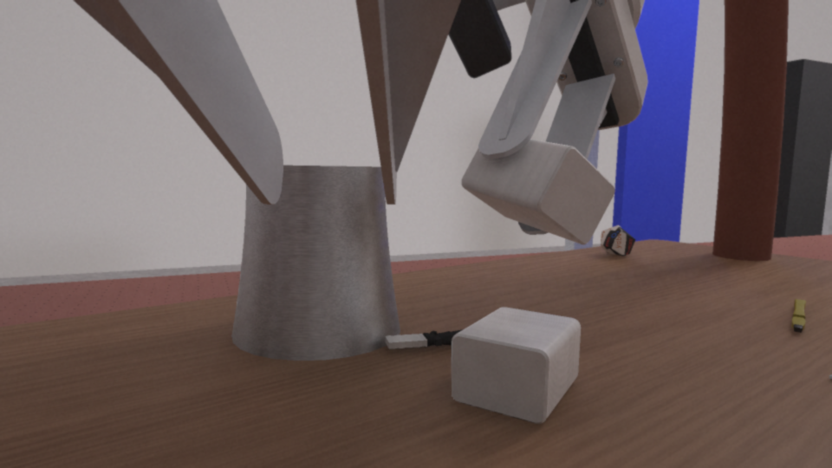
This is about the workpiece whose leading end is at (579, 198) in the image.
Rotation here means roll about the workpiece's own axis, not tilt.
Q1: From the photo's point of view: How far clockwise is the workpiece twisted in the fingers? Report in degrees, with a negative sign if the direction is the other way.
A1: -21.1

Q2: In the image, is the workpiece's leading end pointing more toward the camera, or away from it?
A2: toward

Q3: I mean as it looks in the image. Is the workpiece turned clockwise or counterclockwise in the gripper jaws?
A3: counterclockwise

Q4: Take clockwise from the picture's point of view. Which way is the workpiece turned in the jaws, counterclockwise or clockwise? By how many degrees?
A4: counterclockwise, 21.1°
